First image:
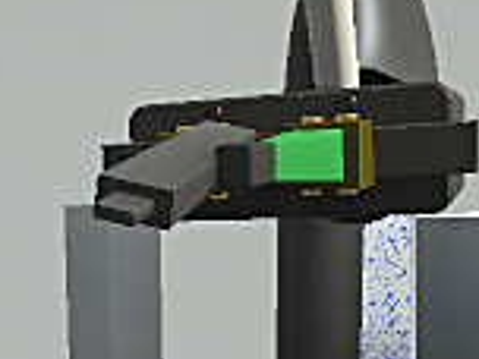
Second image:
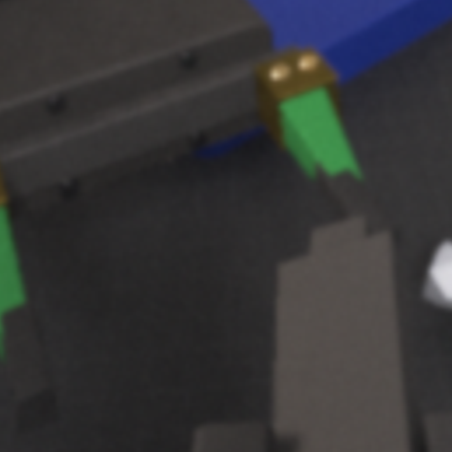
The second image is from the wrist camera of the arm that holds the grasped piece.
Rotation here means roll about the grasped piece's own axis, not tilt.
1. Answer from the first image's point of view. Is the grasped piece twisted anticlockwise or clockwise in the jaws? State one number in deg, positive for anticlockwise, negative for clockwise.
-15
